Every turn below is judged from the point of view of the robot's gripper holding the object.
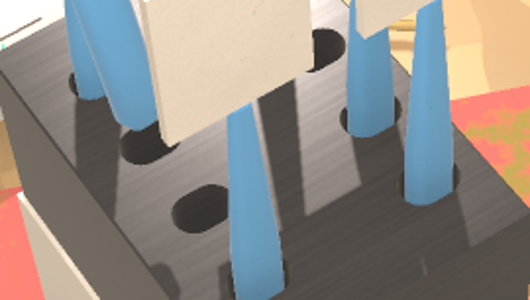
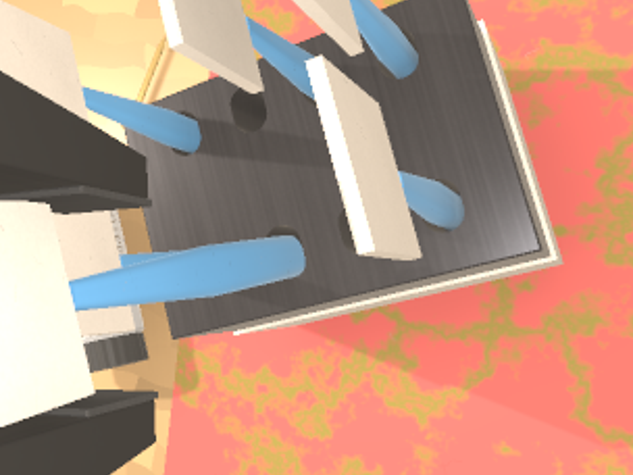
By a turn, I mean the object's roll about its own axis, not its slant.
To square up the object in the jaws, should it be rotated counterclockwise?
no
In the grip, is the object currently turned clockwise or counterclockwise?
counterclockwise
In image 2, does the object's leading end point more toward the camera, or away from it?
away
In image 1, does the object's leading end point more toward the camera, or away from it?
away
